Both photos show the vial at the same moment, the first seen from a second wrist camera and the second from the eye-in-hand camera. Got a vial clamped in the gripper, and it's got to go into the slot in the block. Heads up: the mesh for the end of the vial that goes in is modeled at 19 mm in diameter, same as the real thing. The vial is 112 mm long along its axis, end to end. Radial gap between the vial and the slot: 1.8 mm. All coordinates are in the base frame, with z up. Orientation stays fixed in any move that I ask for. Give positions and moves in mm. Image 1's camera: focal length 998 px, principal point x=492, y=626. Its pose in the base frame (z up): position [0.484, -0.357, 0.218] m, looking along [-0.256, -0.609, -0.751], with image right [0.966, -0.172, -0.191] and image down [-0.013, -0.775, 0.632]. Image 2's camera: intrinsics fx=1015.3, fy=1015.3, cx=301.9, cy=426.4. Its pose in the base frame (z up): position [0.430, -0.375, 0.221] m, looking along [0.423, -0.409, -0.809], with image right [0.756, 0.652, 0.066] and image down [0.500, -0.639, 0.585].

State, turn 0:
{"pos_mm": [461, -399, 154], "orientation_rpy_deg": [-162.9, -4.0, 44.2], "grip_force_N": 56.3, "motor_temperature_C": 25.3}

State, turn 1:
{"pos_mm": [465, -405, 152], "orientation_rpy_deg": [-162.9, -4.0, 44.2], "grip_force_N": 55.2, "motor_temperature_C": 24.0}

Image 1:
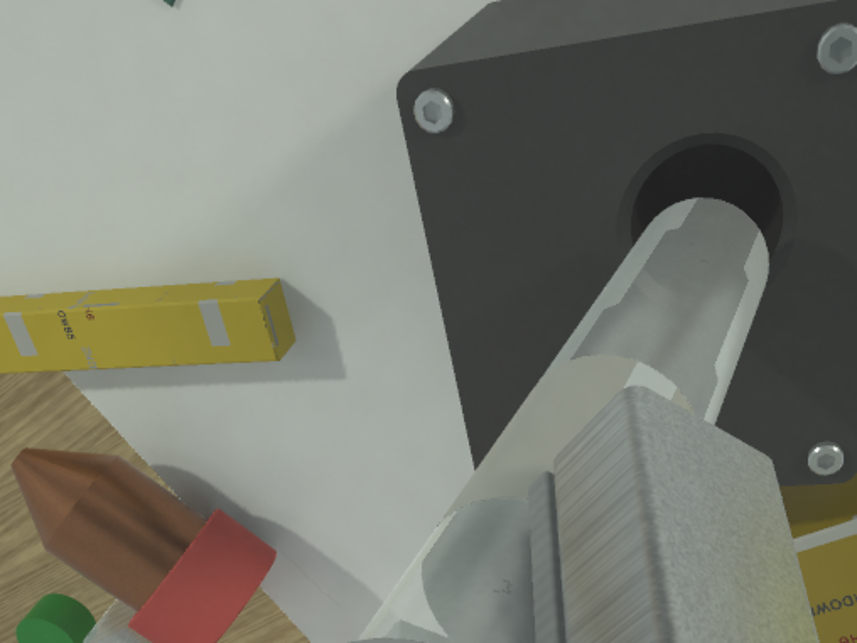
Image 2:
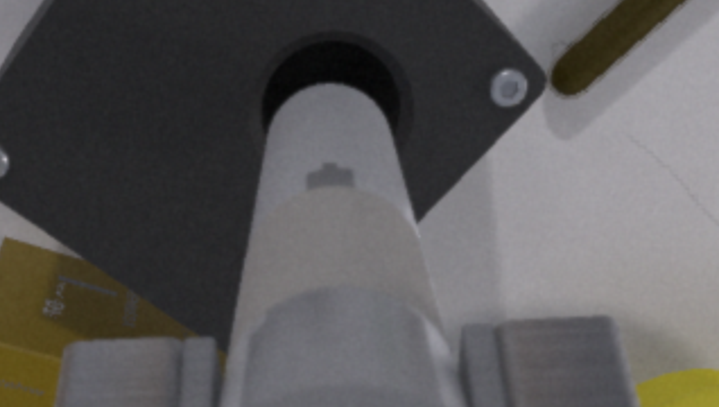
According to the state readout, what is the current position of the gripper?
[465, -405, 152]
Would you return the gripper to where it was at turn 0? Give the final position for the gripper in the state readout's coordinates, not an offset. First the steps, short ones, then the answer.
Now at [465, -405, 152]
Move by [-4, 6, 2]
x: 465 - 4 = 461
y: -405 + 6 = -399
z: 152 + 2 = 154
=> [461, -399, 154]
